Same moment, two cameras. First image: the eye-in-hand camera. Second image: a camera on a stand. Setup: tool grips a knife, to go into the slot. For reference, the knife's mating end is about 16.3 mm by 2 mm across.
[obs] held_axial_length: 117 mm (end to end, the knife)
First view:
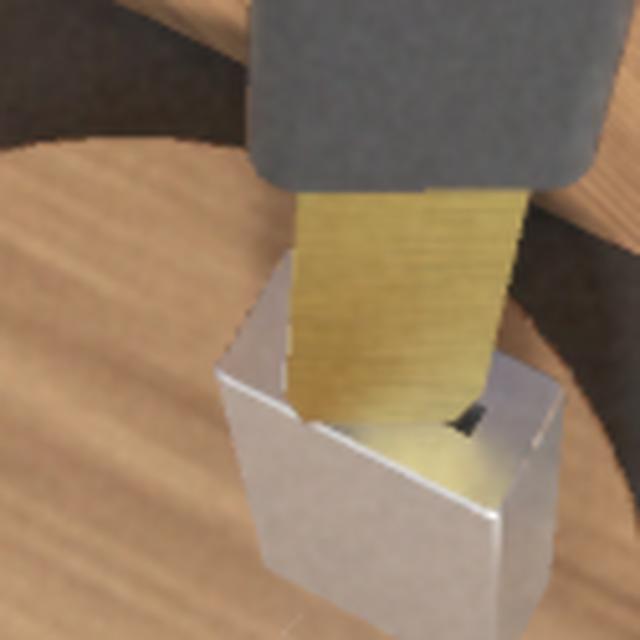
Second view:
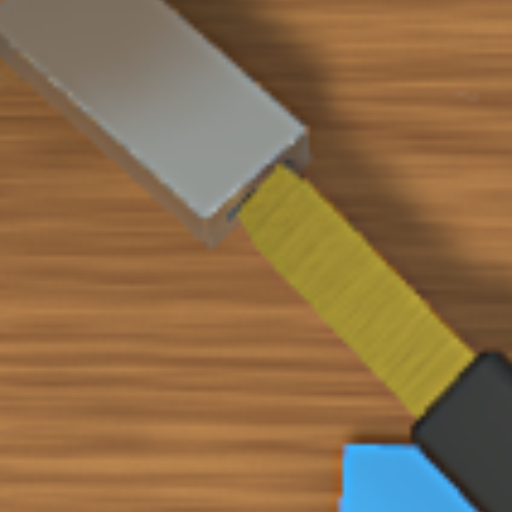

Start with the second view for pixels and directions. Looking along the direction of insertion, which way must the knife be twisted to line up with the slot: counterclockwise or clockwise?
clockwise
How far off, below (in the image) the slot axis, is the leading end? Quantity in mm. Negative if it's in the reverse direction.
-0.1
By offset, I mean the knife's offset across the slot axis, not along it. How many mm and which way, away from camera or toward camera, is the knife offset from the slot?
4.1 mm toward the camera.
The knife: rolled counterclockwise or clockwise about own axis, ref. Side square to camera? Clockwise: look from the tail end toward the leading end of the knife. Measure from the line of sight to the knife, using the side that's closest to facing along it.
Counterclockwise
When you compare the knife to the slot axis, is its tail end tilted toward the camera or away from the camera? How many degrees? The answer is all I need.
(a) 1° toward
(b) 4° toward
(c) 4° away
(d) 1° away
c
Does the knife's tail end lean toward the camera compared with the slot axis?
No
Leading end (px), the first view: (378, 417)
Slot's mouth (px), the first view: (390, 377)
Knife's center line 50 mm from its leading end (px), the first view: (416, 163)
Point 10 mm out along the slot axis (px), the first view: (386, 339)
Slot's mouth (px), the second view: (259, 189)
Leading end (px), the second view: (259, 189)
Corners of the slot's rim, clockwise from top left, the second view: (226, 214), (290, 158), (291, 165), (227, 221)
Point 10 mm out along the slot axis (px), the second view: (295, 222)
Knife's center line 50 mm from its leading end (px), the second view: (435, 373)
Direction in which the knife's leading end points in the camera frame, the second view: [-0.67, -0.71, 0.20]
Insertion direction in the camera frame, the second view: [-0.71, -0.65, 0.27]
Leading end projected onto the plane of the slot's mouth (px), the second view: (253, 183)
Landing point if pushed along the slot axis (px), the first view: (379, 423)
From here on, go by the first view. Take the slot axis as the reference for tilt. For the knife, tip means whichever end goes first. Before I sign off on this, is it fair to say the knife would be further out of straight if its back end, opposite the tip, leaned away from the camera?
Yes
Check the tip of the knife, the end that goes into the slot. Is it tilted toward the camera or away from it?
Toward the camera
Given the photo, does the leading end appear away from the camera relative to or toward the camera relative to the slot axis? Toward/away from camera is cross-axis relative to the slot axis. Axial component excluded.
Toward
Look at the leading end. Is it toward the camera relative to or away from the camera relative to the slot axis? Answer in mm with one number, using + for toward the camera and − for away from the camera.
+3.9
